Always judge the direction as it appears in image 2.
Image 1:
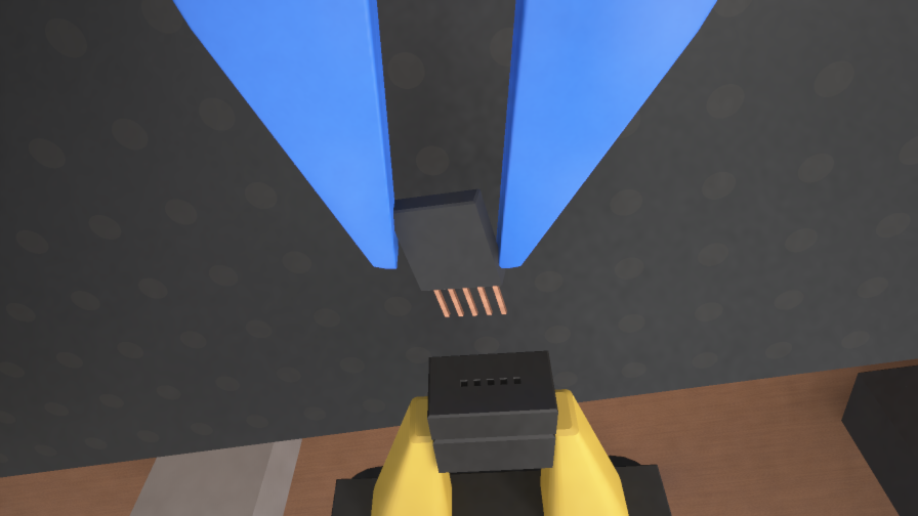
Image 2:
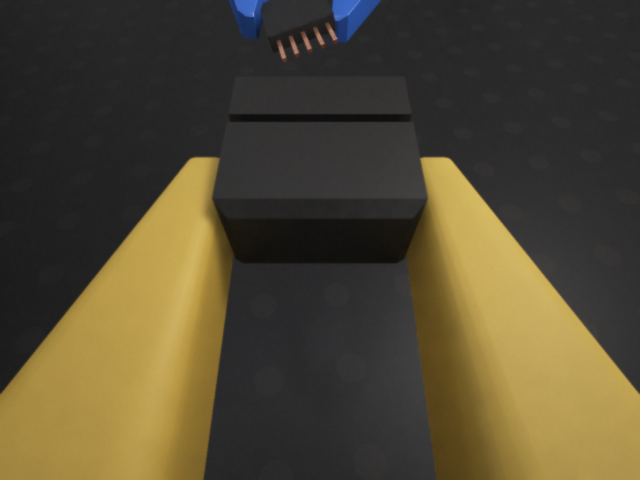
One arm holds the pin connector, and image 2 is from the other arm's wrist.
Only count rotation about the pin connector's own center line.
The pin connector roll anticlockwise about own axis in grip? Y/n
Yes
